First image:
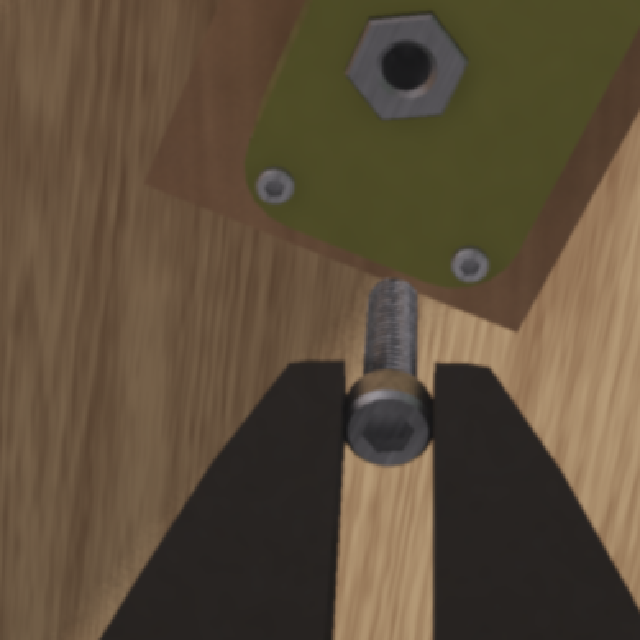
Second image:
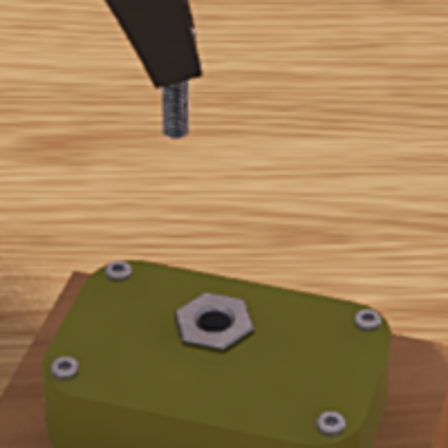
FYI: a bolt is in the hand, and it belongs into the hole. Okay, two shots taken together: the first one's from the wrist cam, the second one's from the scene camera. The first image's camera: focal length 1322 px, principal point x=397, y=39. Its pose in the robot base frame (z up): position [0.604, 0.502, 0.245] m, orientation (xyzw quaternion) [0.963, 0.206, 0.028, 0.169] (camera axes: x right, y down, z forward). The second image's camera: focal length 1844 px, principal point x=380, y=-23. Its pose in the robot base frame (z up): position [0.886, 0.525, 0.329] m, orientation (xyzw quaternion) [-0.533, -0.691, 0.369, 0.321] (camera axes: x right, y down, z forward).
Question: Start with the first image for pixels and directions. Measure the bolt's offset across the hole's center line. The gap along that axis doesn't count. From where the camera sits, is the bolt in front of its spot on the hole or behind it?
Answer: behind
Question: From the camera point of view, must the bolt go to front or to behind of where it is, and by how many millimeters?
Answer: To front, 7 mm
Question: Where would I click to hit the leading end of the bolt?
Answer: x=392, y=298
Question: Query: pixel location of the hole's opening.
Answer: x=406, y=69
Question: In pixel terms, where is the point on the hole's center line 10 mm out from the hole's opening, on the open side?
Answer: x=405, y=99
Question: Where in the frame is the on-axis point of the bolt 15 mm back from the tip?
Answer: x=389, y=386
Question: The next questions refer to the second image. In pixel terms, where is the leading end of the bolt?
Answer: x=175, y=132
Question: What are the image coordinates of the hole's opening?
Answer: x=214, y=318
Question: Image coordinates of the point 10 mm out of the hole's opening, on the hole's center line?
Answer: x=214, y=279
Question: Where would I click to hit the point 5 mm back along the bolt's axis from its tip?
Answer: x=175, y=109
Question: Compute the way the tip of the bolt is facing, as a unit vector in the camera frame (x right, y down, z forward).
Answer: [-0.05, 0.85, 0.52]
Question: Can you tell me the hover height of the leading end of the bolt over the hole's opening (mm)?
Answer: 45 mm
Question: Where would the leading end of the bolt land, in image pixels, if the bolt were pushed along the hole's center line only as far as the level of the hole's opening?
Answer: x=177, y=319
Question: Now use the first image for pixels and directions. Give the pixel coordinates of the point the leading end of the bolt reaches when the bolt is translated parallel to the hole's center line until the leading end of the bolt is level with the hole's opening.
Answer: x=399, y=120
